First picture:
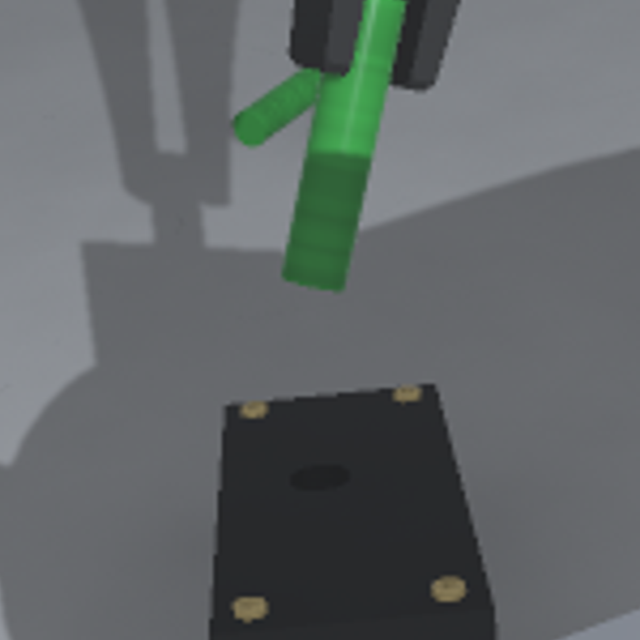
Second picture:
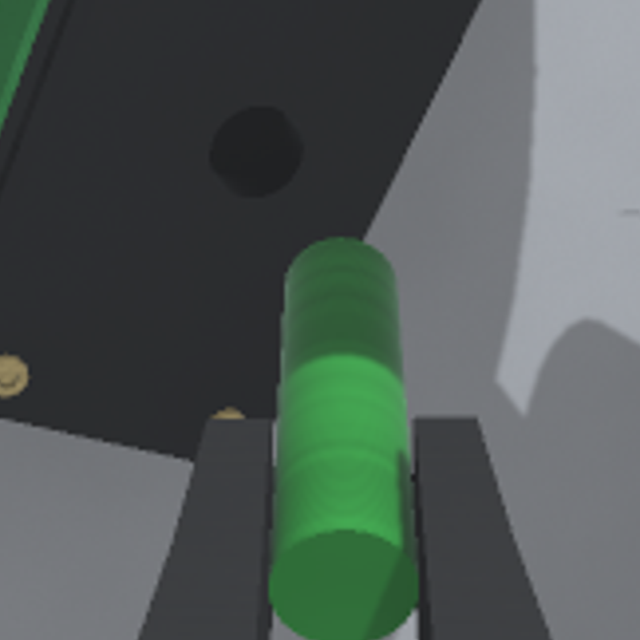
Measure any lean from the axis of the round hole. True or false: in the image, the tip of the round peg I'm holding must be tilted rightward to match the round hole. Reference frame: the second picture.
False

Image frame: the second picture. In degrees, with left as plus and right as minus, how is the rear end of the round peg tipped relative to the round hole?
+19°

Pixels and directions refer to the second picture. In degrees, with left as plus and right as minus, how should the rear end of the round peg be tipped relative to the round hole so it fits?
-19°

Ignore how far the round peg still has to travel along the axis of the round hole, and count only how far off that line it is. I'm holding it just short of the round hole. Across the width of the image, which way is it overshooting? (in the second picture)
To the left.
